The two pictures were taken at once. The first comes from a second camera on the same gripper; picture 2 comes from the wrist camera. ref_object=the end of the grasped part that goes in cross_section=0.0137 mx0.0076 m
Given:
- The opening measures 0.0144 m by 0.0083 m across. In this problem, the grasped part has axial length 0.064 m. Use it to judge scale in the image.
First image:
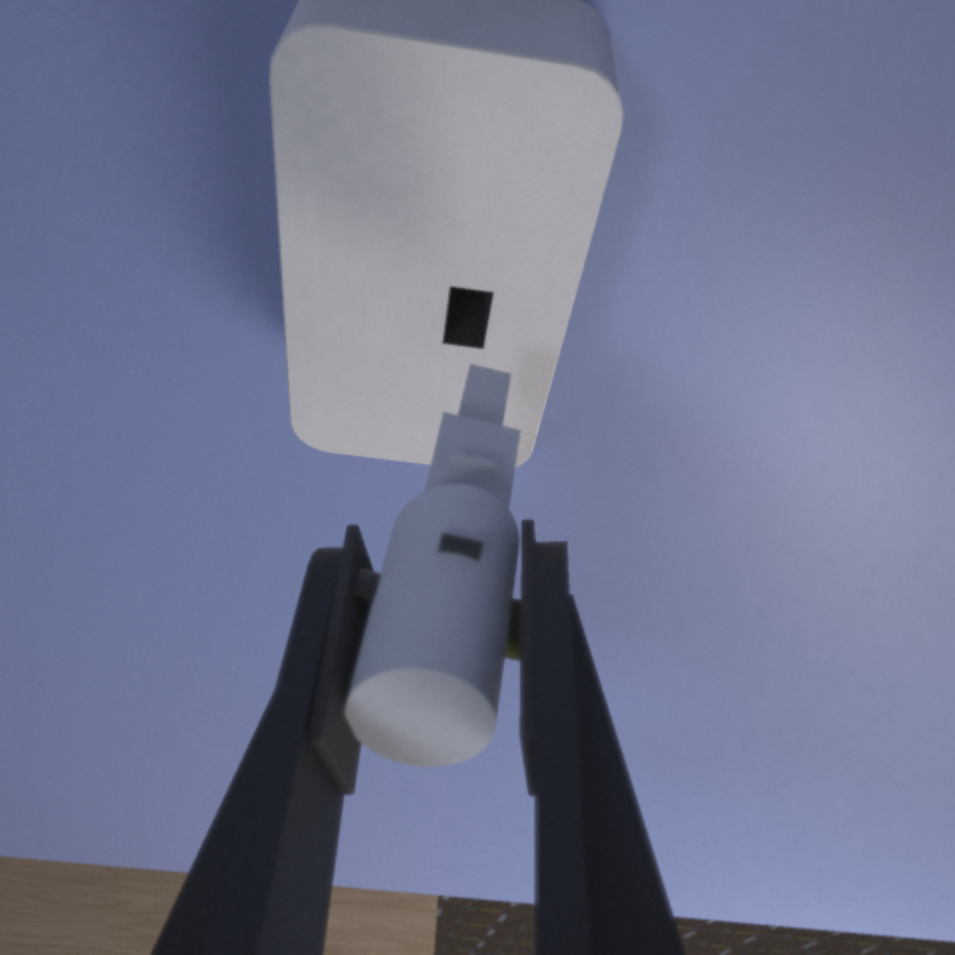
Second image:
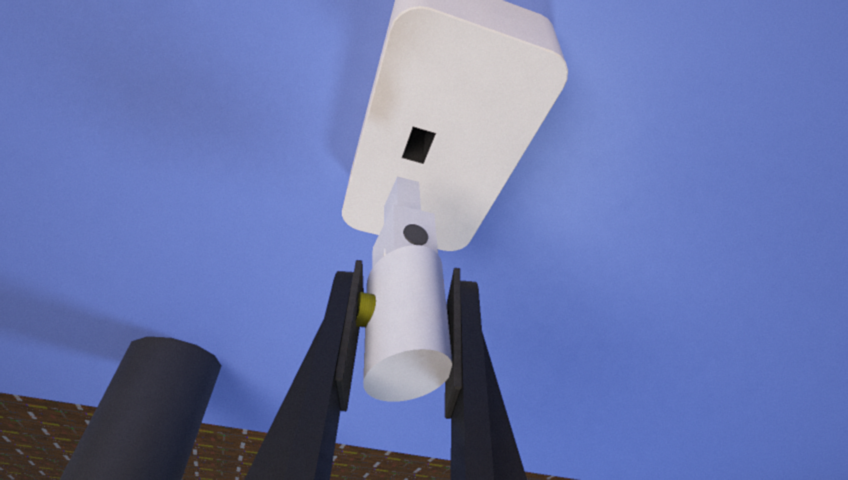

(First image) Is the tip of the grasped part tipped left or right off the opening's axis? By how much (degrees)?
Right, 5.4°
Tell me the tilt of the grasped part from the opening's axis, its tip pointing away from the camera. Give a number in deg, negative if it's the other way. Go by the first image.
0.2
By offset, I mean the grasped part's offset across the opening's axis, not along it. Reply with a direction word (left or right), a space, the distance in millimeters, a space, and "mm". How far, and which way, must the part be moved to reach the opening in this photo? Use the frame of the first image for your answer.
left 4 mm
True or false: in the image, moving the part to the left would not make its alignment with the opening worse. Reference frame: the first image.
True
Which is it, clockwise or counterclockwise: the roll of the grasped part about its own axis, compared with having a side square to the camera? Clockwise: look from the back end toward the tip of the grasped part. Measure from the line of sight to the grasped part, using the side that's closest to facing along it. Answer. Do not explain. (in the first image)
Clockwise
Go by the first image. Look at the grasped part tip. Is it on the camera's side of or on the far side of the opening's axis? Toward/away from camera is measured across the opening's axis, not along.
Camera's side
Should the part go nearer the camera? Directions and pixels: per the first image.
No
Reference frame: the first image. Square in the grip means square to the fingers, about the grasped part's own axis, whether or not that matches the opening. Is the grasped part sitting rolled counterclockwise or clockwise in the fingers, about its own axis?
Clockwise
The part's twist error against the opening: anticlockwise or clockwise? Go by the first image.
The twist error is clockwise.
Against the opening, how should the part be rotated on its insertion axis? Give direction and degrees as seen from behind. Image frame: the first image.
Anticlockwise 3.4°
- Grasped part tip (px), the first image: [483, 394]
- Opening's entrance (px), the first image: [467, 318]
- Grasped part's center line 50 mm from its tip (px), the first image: [437, 628]
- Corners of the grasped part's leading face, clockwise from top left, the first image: [471, 363], [510, 373], [495, 422], [458, 413]
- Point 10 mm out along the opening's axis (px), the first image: [464, 350]
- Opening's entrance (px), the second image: [418, 145]
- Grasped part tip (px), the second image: [401, 192]
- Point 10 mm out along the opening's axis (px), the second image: [417, 163]
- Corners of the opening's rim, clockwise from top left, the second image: [413, 127], [435, 133], [423, 163], [402, 157]
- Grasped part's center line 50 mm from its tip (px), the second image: [405, 325]
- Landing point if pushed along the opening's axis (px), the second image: [405, 148]
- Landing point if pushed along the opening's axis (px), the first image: [488, 311]
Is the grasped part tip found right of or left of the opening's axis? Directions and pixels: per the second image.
Left
